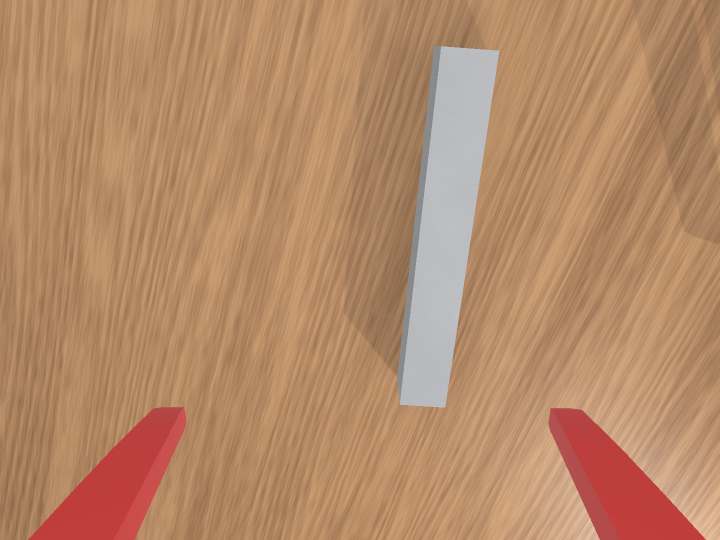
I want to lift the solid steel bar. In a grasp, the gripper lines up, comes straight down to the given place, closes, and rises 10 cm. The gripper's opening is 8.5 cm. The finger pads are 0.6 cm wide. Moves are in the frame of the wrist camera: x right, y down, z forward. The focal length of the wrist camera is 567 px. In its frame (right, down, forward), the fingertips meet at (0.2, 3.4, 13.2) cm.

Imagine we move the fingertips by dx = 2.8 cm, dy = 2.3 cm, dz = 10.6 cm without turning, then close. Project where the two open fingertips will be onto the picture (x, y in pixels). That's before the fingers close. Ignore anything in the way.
(330, 405) and (532, 405)

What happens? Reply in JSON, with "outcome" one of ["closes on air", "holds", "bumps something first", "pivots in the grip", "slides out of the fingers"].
{"outcome": "closes on air"}

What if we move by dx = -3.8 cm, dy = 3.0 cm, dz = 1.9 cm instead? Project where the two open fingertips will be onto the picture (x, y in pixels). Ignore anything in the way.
(65, 507) and (383, 509)

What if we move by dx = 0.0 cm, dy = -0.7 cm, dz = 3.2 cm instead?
(219, 362) and (512, 362)

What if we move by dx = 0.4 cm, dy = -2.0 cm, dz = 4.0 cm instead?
(238, 316) and (518, 317)
